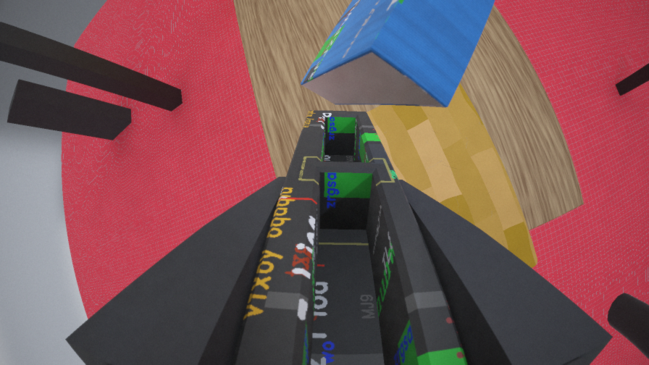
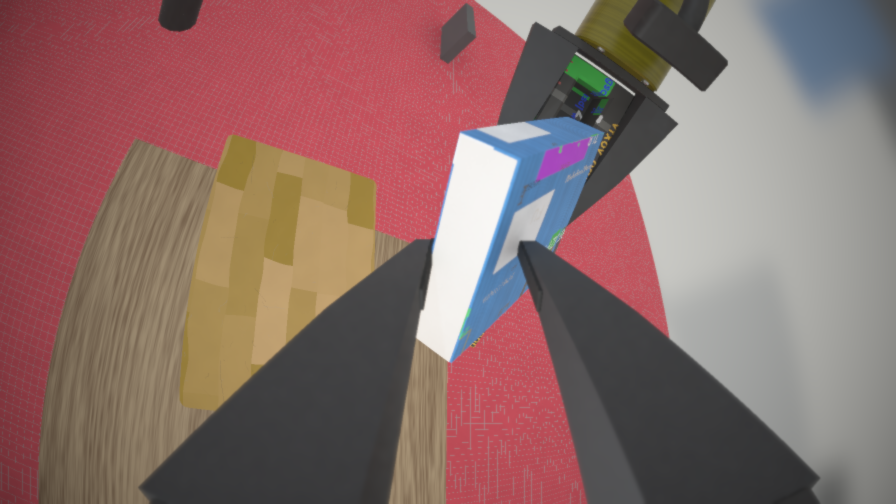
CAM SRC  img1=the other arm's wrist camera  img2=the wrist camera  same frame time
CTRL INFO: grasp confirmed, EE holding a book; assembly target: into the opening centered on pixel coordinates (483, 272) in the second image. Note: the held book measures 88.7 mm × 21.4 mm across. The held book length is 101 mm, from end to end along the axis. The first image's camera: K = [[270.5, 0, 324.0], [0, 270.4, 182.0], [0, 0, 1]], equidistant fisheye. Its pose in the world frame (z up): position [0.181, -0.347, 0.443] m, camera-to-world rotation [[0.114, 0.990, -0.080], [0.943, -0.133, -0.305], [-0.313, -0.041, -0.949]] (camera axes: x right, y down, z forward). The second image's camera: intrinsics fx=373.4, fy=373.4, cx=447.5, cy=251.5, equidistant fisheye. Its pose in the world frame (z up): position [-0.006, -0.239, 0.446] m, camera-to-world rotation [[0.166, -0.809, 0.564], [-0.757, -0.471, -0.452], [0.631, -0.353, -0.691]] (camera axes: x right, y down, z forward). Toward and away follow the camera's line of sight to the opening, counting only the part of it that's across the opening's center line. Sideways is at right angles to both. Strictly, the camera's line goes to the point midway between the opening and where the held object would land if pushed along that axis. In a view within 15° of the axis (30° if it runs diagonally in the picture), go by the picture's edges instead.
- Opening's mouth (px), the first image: (342, 132)
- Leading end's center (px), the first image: (344, 89)
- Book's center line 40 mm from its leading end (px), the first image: (394, 6)
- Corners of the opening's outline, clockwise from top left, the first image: (325, 114), (355, 115), (370, 161), (320, 159)
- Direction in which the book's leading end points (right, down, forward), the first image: [-0.48, 0.86, 0.13]
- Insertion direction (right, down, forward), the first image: [-0.01, 0.88, 0.48]
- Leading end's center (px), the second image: (558, 197)
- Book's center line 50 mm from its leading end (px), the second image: (520, 222)
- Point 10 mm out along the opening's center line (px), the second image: (484, 278)
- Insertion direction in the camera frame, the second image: [0.04, -0.37, 0.93]
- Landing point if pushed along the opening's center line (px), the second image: (544, 183)
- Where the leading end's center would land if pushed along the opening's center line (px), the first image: (340, 189)
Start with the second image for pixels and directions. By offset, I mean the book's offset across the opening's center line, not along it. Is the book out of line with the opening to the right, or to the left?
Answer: right
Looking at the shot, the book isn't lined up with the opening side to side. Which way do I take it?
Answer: Left
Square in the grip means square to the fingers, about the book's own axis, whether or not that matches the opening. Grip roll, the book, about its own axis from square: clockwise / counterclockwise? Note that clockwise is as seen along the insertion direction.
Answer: Clockwise
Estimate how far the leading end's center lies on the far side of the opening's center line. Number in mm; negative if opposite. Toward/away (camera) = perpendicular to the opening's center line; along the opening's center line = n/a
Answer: -43.2
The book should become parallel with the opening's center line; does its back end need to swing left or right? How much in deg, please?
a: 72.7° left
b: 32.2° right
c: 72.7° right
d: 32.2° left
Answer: b
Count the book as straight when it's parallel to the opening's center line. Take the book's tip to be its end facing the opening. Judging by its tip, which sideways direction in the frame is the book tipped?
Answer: Right
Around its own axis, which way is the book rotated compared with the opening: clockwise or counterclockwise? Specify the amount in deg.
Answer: Counterclockwise, 11.6°
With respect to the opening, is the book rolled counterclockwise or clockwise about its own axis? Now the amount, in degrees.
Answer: Counterclockwise, 11.6°
